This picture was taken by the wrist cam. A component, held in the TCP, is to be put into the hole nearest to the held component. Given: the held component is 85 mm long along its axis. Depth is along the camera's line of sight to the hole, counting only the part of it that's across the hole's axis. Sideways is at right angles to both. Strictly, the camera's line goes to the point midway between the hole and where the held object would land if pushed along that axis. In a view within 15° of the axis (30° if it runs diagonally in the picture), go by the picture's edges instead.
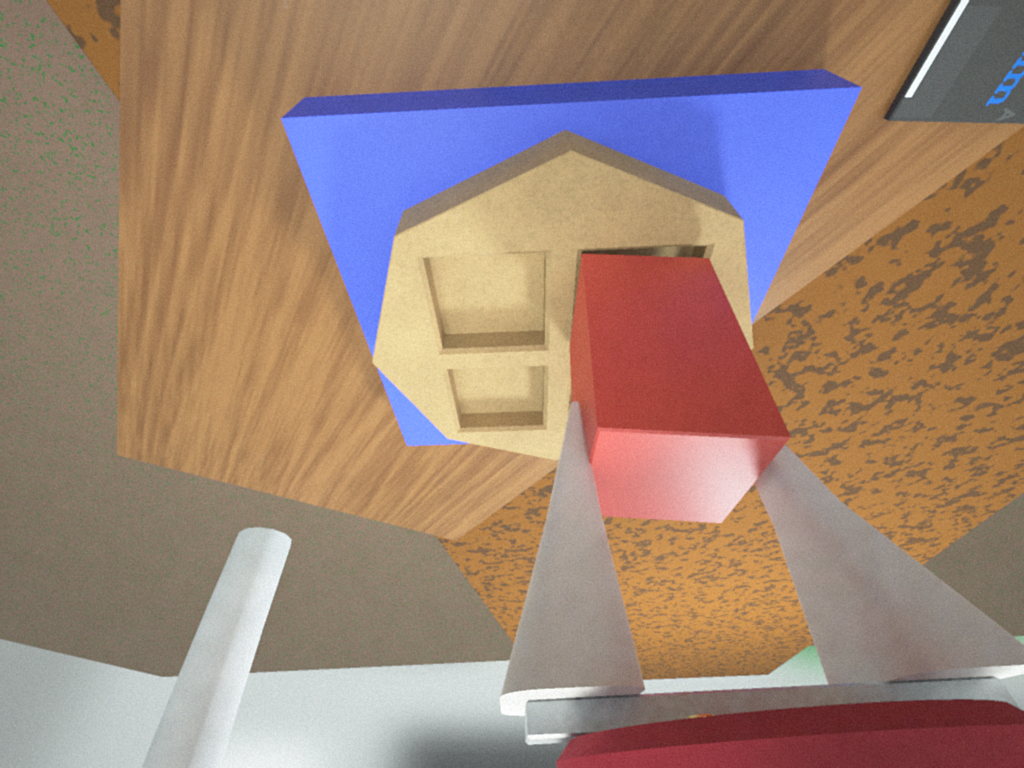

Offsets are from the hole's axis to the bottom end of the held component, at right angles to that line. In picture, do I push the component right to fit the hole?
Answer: Yes
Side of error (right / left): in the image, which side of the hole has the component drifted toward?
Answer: Left
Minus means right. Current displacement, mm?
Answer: 2 mm
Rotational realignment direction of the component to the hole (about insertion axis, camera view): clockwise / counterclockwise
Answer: counterclockwise
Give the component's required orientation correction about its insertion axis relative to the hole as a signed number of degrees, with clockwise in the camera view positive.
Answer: -2.6°
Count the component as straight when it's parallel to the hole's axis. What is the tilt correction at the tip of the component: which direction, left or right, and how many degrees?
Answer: Left, 3.8°
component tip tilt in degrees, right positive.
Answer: 3.8
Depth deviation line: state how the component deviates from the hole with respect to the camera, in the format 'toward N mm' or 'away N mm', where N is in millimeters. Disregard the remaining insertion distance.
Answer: toward 1 mm
